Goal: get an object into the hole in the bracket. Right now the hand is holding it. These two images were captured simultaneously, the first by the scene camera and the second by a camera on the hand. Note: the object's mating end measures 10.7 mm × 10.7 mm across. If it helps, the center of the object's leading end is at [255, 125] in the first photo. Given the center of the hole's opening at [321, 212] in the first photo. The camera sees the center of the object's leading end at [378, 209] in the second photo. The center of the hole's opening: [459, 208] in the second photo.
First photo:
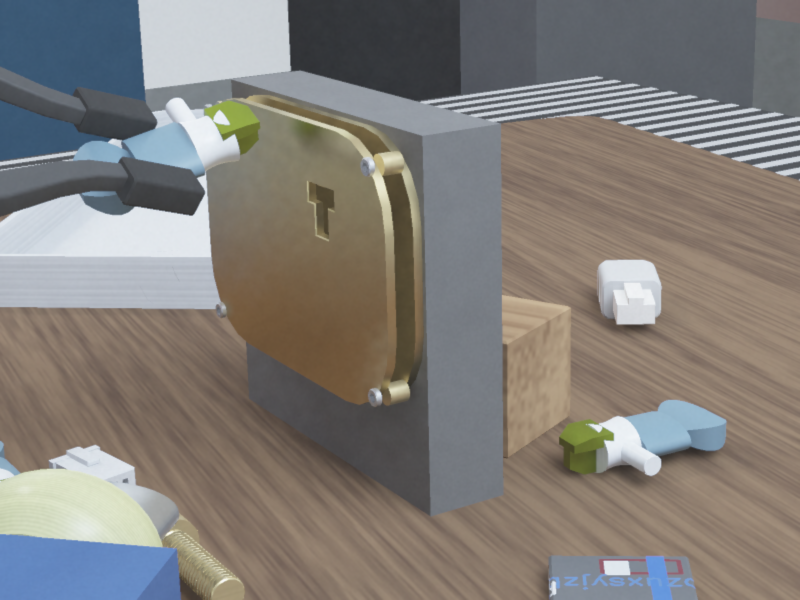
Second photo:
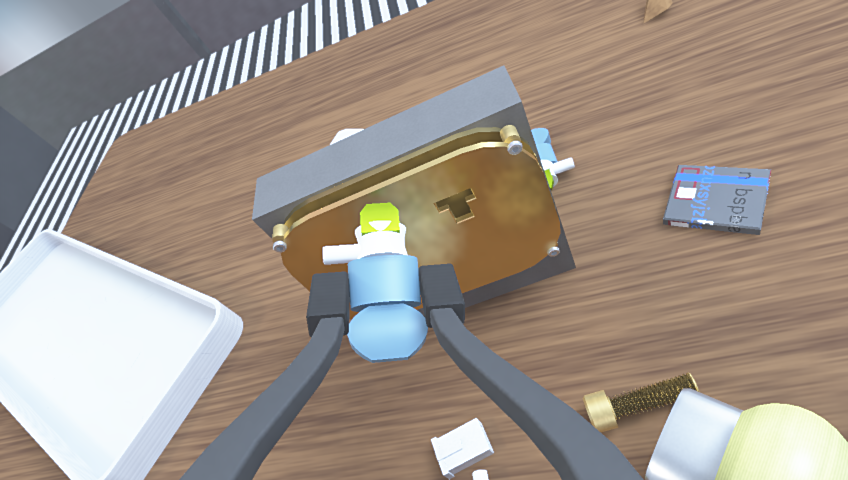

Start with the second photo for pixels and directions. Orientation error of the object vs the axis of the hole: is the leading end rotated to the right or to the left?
Right
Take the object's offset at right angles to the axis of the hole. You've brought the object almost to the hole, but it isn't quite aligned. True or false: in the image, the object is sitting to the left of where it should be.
True
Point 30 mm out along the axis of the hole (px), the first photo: [203, 232]
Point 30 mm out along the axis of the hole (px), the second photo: [478, 282]
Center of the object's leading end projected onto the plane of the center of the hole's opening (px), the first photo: [277, 122]
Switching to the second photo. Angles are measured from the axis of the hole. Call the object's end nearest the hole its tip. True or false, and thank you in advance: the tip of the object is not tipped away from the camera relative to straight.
True
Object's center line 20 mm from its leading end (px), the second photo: [383, 271]
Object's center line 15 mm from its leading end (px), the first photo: [196, 145]
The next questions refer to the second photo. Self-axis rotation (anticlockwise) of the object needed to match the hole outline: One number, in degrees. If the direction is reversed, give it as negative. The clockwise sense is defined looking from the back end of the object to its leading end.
24
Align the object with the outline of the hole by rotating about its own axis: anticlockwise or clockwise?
Anticlockwise
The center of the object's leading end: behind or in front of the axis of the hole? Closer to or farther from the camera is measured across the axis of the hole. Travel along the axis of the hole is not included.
In front
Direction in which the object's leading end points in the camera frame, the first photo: [0.88, -0.35, 0.31]
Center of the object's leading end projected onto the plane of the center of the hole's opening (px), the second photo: [377, 195]
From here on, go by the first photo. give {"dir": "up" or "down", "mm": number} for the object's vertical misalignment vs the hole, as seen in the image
{"dir": "up", "mm": 22.5}
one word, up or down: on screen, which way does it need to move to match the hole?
down
